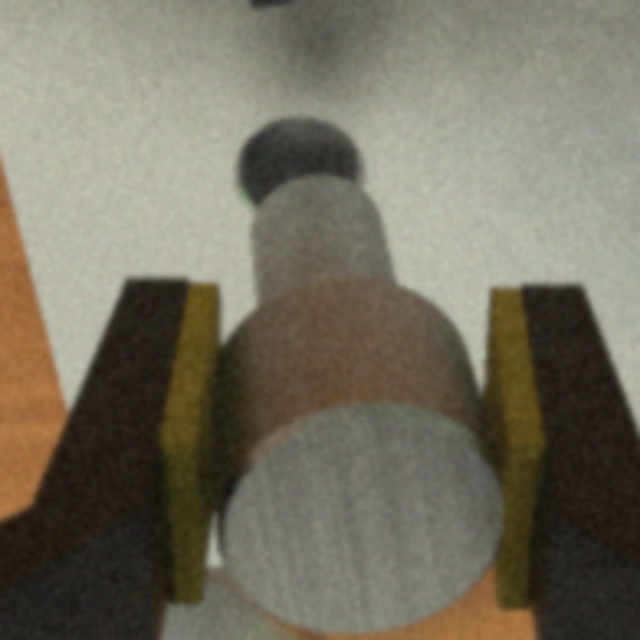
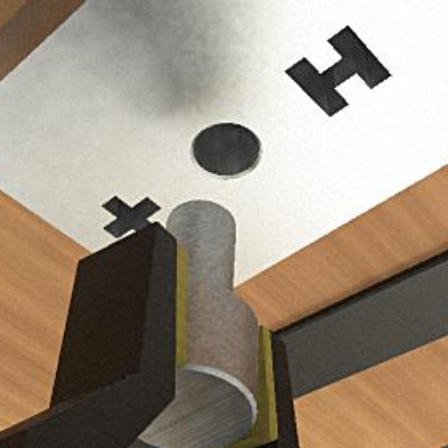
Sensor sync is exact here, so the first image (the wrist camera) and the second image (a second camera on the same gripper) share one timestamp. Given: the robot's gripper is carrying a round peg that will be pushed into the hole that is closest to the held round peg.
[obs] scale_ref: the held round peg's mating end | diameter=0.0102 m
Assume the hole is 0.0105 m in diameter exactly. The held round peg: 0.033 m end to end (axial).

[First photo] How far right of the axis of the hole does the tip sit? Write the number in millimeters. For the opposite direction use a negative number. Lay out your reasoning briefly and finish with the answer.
Tip at (317, 234), hole at (300, 175)
Gap along the axis ≈ 15.8 mm
Pushed straight in, it lands at (317, 138)
Its miss has a component of 16.7 px right
Scale that way ≈ 11.68 px/mm
Offset = 16.7 / 11.68 = 1.4 mm
Answer: 1.4
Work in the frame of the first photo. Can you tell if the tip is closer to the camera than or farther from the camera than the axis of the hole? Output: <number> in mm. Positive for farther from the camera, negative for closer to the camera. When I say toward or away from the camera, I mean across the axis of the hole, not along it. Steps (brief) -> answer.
The first photo: tip at (317, 234), hole at (300, 175)
The second photo: tip at (201, 227), hole at (226, 152)
Let g be the gap along the axis, d the offset away from the first photo's camera, and s the offset to the right in the first photo
s ≈ 1.4 mm
In the first photo it looks 4.4 mm out along the axis: 0.48 g + 0.88 d - 0.01 s = 4.4
In the second photo it looks 10.6 mm out along the axis: 0.64 g - 0.41 d - 0.66 s = 10.6
Solving: g = 15.7 mm, d = -3.6 mm
Answer: -3.6
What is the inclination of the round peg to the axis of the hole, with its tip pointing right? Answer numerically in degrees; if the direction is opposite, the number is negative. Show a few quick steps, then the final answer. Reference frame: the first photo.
Tip at (317, 234)
30 mm back along its center line: (358, 490)
If it were straight, that would be at (316, 494)
The difference has a component of 42.1 px right
At about 16.91 px/mm, that's 42.1 / 16.91 = 2.5 mm
Its tail end leans asin(2.5 / 30) = 5° that way, so its tip points left
Answer: -5
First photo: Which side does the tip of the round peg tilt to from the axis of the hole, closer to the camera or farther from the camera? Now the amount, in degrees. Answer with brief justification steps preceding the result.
If it were straight, the round peg would be seen about 31° from end-on
It's seen about 31° from end-on
Its tail end leans 31 - 31 = 0°
Answer: 0 deg
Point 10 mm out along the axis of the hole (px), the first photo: (298, 235)
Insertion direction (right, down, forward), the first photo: [-0.02, -0.47, 0.88]
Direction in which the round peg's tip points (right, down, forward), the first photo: [-0.11, -0.47, 0.88]
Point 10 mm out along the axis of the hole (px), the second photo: (227, 195)
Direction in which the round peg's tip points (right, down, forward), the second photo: [0.07, -0.72, 0.69]
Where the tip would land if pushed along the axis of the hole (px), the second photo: (202, 156)
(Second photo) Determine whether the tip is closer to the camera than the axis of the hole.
No
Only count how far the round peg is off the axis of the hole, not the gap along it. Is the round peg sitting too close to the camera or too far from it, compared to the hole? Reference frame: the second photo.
Too far
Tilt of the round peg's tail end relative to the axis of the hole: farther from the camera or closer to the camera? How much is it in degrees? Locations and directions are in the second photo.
4 deg closer
